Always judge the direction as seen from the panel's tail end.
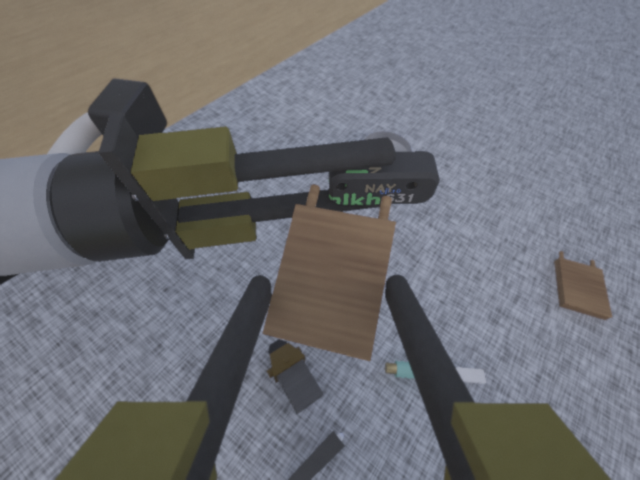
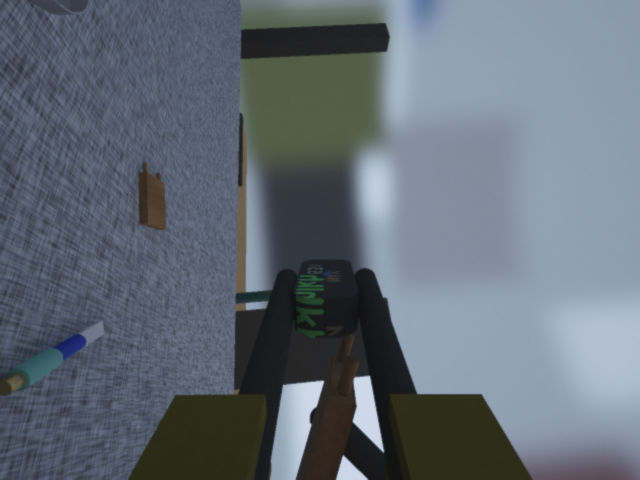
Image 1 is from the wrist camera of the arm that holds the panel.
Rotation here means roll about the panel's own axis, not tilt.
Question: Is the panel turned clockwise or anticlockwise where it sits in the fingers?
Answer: Anticlockwise
